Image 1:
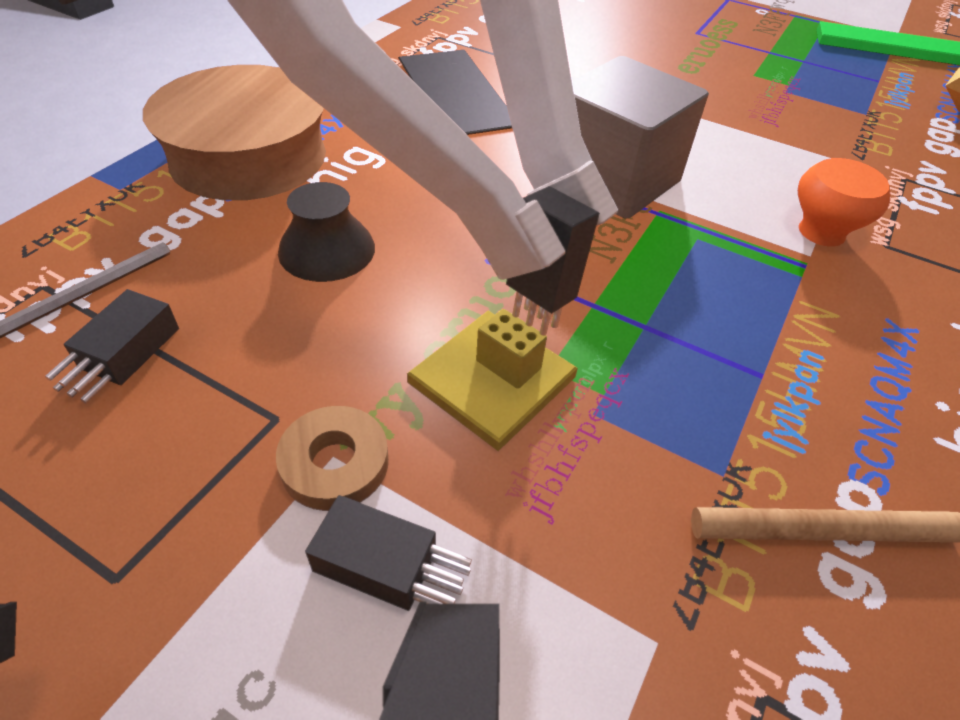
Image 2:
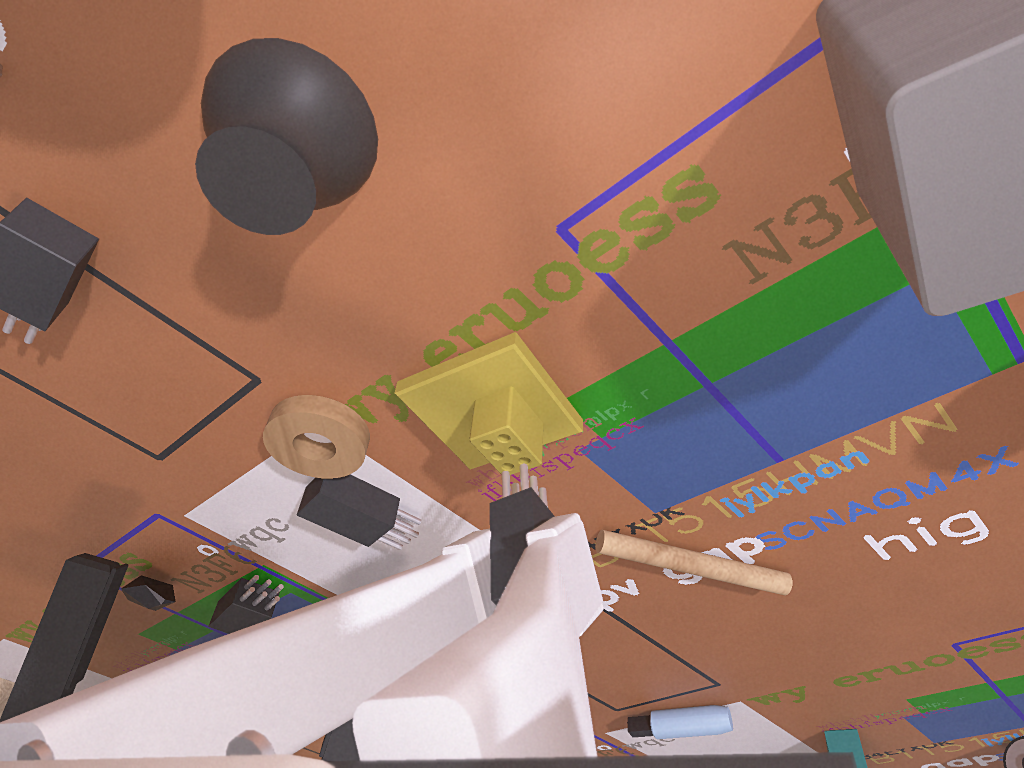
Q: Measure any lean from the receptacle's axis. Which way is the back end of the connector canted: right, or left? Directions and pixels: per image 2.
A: It's canted right.

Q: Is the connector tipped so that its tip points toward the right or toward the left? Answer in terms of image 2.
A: Its tip points toward the left.

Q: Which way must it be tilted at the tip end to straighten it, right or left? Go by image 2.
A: right

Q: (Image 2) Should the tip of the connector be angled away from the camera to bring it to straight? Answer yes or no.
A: no

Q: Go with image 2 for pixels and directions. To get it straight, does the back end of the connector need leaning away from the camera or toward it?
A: Away from the camera

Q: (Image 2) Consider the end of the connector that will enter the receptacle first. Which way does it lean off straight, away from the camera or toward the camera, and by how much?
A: Away from the camera, 5°

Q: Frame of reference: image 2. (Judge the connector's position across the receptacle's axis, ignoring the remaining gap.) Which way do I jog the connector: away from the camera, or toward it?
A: toward

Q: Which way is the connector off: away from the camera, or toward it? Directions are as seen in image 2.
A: away

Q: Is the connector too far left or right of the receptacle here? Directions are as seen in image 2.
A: right

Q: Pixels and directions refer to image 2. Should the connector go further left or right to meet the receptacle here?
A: left
